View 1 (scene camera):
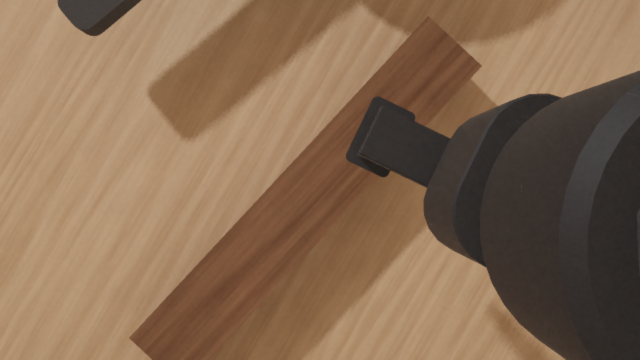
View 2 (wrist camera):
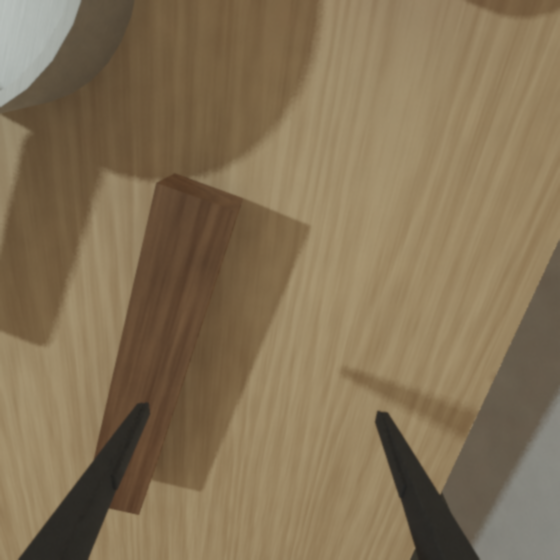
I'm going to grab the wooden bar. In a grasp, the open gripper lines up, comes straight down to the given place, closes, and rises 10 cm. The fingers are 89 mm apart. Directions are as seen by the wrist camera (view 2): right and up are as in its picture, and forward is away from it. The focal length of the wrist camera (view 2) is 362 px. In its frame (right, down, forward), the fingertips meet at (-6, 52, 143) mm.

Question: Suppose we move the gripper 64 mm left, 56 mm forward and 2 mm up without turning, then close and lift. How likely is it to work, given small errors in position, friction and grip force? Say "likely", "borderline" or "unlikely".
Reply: likely
